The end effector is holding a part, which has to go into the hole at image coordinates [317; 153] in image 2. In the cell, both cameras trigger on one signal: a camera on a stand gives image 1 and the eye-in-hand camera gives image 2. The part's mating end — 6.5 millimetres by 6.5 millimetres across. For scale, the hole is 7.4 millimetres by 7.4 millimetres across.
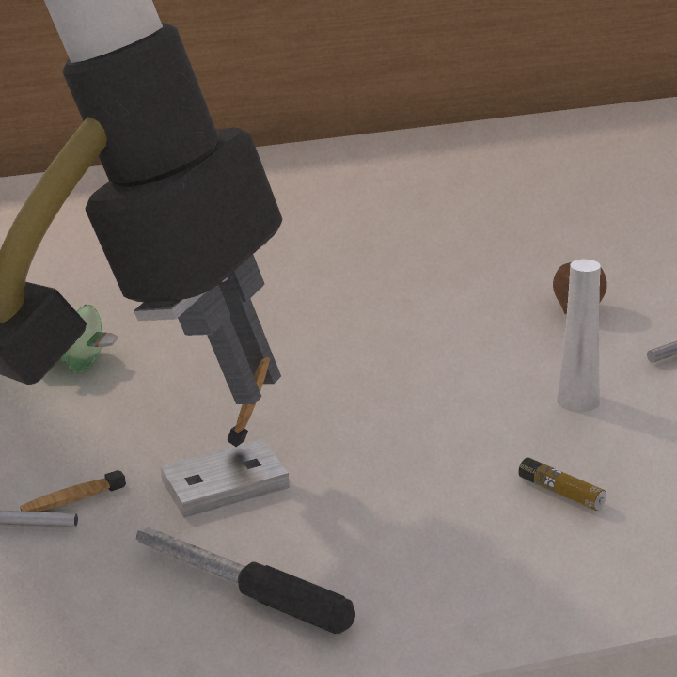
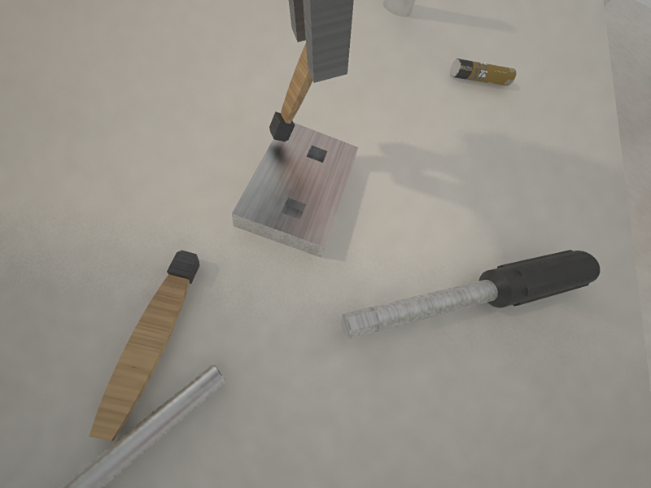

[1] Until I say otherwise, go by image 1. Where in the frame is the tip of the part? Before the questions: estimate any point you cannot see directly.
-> (234, 442)
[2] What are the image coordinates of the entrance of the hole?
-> (252, 463)
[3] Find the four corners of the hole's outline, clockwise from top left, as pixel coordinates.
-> (242, 462), (256, 458), (261, 465), (247, 469)
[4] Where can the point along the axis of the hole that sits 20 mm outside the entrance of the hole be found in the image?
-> (249, 429)
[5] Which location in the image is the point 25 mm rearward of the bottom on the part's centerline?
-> (249, 403)
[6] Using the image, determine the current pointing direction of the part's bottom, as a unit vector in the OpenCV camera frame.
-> [-0.32, 0.81, 0.49]
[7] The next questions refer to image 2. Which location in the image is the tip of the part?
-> (277, 136)
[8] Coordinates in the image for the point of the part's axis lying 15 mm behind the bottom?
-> (291, 102)
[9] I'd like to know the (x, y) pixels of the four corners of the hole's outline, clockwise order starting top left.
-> (311, 145), (327, 151), (322, 162), (306, 156)
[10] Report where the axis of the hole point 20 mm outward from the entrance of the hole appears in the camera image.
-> (327, 114)
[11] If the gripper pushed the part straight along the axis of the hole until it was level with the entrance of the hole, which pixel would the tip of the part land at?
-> (276, 143)
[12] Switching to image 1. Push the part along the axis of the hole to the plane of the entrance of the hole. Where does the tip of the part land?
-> (235, 448)
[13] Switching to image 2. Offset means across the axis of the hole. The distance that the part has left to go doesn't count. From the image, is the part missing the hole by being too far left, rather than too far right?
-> Yes
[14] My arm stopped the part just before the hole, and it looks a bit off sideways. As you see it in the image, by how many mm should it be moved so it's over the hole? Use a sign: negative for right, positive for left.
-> -17.2 mm
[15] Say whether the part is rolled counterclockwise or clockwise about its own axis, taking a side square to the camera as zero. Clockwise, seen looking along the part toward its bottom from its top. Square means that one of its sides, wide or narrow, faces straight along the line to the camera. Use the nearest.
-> counterclockwise
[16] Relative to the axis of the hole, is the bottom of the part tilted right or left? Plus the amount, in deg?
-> 15° left
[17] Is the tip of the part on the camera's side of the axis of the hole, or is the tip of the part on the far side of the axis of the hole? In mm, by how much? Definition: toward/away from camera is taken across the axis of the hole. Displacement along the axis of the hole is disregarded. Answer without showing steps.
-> 0.8 mm to the far side
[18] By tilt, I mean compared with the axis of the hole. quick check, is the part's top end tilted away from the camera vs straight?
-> yes
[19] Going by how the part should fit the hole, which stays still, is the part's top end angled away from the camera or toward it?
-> The top end is angled 16 degrees away from the camera.
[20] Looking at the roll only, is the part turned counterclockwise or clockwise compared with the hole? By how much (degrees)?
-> 36° counterclockwise
